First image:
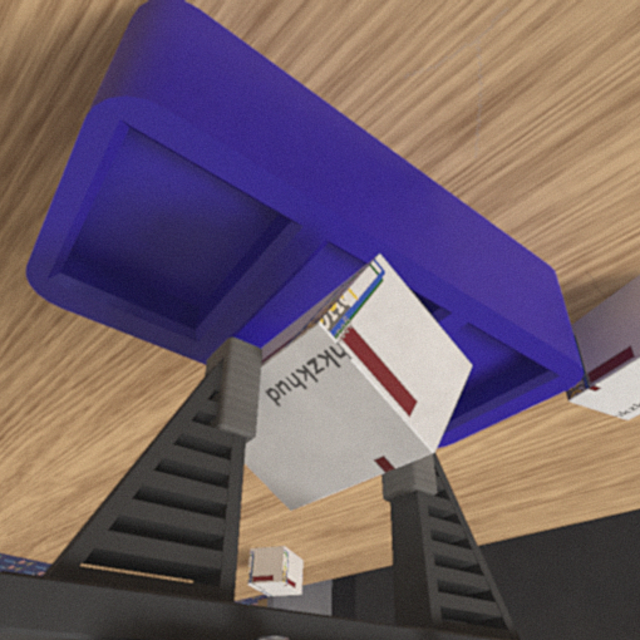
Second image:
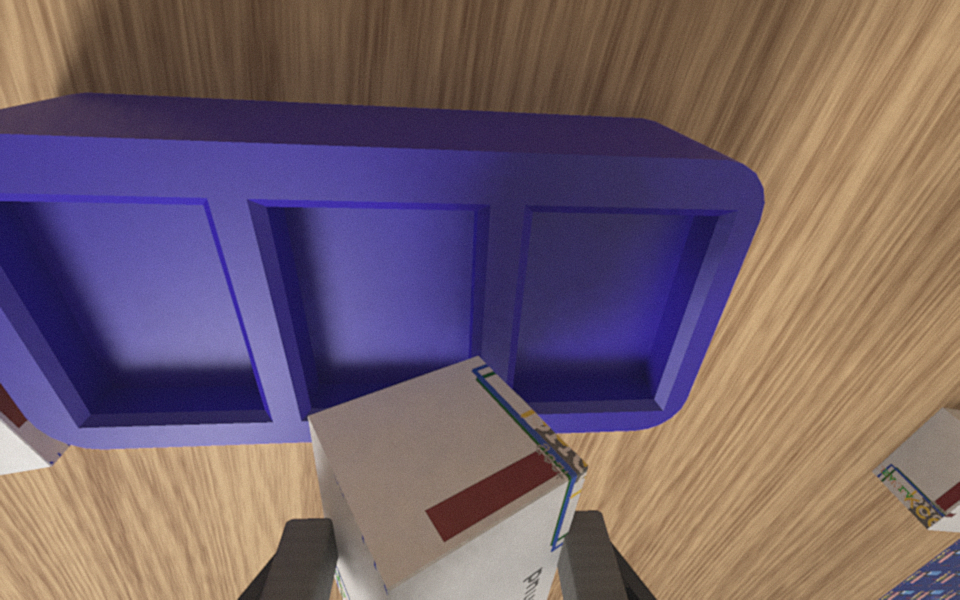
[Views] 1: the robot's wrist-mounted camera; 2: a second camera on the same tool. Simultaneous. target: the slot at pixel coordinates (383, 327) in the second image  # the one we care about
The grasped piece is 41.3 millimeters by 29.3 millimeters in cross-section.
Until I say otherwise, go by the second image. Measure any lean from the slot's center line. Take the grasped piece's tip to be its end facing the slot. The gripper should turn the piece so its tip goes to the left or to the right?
So the tip goes to the right.

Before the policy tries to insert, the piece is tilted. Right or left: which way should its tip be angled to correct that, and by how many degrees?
Right, 29 degrees

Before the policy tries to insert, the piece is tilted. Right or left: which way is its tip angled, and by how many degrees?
Left, 29 degrees

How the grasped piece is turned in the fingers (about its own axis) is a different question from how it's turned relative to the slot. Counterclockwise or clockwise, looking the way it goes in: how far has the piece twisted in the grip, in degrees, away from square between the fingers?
clockwise, 3 degrees

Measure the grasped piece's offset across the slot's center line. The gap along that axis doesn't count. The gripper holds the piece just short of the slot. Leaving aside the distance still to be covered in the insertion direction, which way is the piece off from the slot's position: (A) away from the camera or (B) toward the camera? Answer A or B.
A

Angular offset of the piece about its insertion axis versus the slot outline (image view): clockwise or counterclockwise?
clockwise

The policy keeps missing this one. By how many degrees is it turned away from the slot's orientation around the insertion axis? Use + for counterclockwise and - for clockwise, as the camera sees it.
-3°

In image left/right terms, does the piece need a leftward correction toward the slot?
Yes
